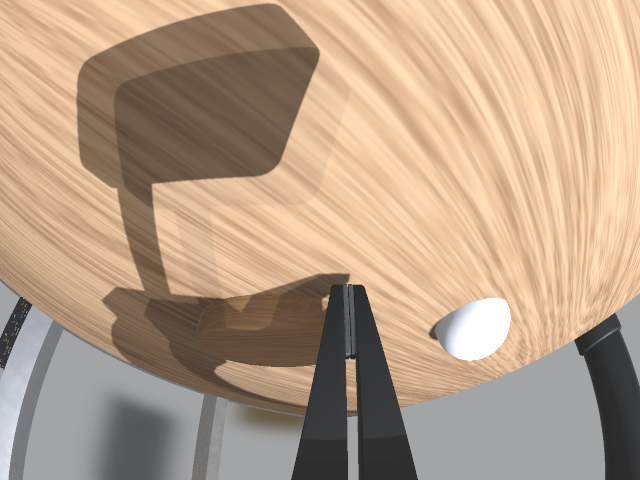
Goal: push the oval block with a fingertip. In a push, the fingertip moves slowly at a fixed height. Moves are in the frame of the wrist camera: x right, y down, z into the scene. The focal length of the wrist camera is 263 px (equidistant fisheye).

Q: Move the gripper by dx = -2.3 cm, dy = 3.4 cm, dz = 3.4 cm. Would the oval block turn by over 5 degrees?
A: Yes.

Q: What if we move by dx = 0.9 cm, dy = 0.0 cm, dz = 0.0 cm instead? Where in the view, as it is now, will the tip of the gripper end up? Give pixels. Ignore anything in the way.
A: (369, 287)
